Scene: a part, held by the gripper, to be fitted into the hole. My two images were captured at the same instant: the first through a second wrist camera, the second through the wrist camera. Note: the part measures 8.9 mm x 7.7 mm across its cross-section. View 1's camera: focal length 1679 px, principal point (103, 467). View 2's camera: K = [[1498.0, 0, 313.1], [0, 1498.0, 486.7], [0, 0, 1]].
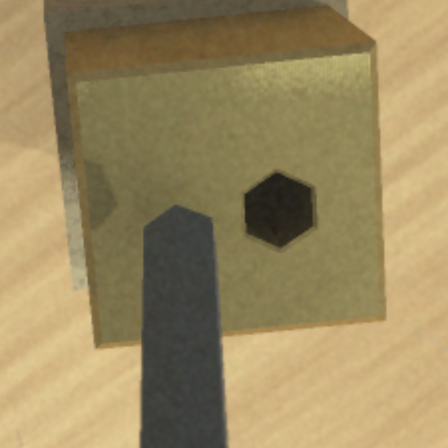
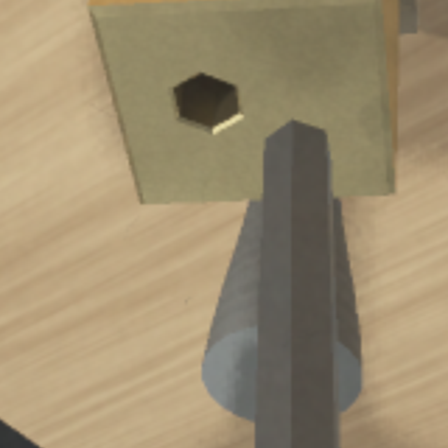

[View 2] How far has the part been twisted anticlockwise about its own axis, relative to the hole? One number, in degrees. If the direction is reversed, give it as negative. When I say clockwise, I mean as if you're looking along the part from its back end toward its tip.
4
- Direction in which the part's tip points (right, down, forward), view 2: [-0.01, -0.68, 0.74]
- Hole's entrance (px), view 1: (279, 211)
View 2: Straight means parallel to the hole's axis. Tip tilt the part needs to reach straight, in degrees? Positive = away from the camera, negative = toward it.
-13°
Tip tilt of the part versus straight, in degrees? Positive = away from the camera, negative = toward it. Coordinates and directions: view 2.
+13°
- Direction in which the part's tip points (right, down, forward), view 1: [0.03, -0.57, 0.82]
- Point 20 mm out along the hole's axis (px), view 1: (301, 253)
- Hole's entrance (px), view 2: (206, 103)
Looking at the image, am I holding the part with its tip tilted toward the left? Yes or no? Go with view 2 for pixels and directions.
Yes
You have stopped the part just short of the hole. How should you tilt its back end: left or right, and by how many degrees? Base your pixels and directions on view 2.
Left, 2°
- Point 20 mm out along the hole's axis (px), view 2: (192, 215)
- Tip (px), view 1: (180, 239)
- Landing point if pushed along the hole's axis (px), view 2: (301, 100)
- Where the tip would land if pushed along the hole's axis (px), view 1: (175, 220)
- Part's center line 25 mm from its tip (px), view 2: (298, 265)
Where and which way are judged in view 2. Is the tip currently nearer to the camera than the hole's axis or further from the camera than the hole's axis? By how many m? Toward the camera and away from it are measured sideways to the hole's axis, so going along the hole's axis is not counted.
Nearer, 0.0024 m
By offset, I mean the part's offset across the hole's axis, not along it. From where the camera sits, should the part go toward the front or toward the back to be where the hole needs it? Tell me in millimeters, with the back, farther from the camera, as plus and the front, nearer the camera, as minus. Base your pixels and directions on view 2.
+2.4 mm
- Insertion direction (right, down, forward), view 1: [-0.03, -0.37, 0.93]
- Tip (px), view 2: (298, 150)
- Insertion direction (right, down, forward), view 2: [0.05, -0.82, 0.57]
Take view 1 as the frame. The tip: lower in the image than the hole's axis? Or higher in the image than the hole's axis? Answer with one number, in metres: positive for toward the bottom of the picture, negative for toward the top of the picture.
0.0011
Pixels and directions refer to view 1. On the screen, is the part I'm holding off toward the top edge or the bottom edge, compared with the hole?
bottom
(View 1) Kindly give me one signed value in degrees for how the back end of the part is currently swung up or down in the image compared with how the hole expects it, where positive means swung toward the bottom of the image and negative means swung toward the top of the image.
+13°
